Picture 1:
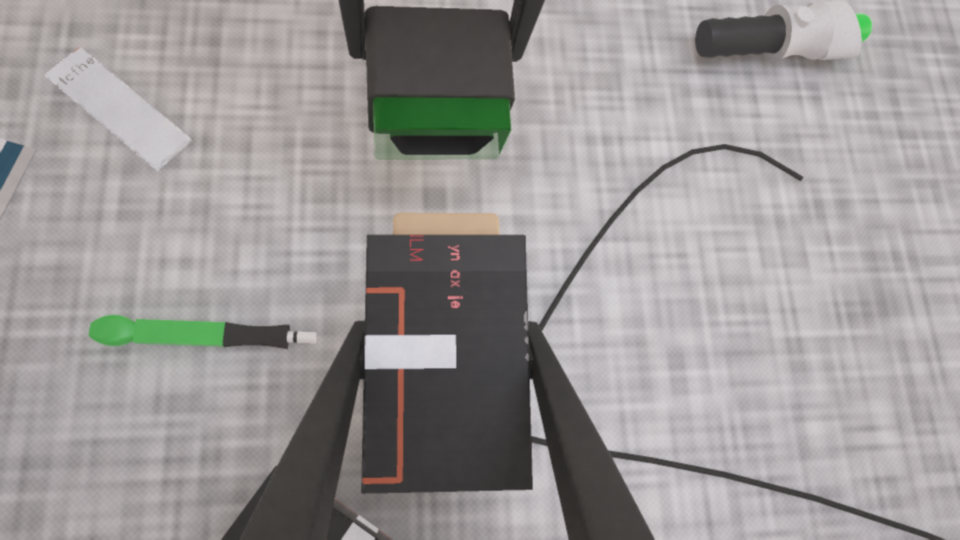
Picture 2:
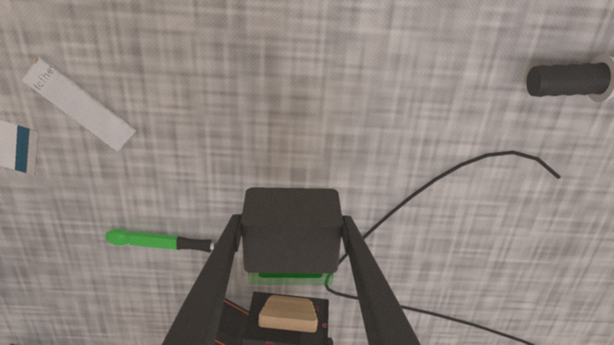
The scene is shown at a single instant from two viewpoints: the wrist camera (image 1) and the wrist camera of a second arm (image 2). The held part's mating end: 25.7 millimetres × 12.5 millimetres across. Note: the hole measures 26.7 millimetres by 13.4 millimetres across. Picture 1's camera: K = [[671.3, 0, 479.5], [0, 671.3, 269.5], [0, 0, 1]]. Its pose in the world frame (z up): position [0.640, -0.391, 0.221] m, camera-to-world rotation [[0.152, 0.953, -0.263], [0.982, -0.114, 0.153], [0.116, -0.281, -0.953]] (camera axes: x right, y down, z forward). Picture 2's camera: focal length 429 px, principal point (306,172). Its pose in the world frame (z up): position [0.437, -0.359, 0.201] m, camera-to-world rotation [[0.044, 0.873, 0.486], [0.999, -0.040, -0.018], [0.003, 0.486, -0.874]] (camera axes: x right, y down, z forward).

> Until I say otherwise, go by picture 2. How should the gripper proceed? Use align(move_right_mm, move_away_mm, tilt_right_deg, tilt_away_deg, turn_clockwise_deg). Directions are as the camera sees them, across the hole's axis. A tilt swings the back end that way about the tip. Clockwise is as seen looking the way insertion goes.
align(0.1, 4.3, 3, 0, 5)

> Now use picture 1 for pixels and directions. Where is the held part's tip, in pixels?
(446,219)

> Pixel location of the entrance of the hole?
(440,145)

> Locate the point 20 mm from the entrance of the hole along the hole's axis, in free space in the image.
(444,218)

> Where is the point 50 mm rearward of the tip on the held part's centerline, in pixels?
(446,424)

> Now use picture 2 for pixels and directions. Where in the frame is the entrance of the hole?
(290,266)

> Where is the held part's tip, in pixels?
(289,307)

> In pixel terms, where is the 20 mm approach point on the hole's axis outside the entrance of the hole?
(290,297)

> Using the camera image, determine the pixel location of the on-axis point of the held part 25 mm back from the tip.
(286,341)

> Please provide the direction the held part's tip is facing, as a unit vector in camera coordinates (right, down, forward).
[0.09, -0.83, -0.55]

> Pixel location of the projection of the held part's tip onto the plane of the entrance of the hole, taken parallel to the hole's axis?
(290,273)

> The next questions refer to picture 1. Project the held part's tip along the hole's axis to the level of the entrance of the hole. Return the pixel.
(441,139)
